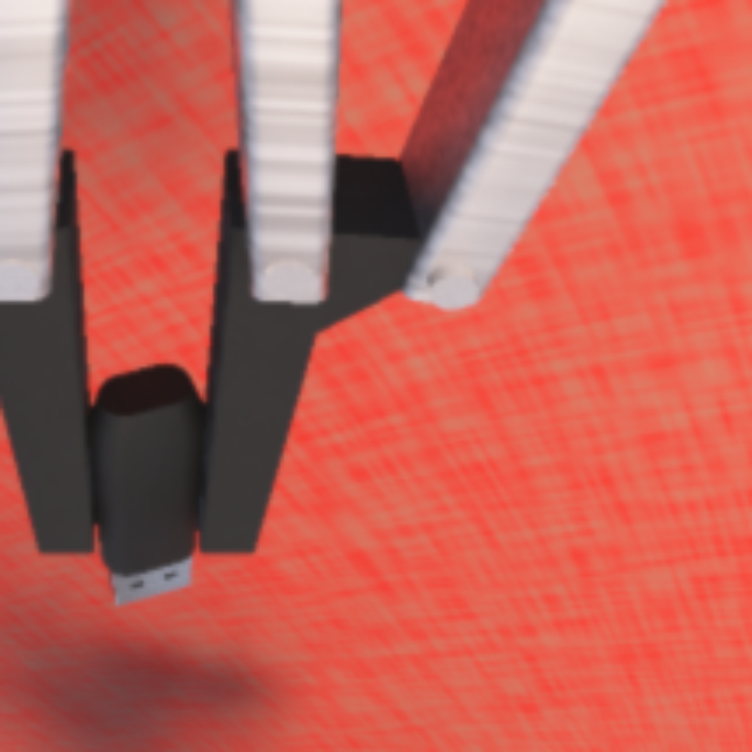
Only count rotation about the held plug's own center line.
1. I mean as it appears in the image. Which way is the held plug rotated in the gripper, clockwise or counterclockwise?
counterclockwise
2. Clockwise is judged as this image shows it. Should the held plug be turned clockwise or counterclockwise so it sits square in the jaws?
clockwise
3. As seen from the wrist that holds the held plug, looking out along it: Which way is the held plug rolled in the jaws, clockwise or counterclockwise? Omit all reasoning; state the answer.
counterclockwise
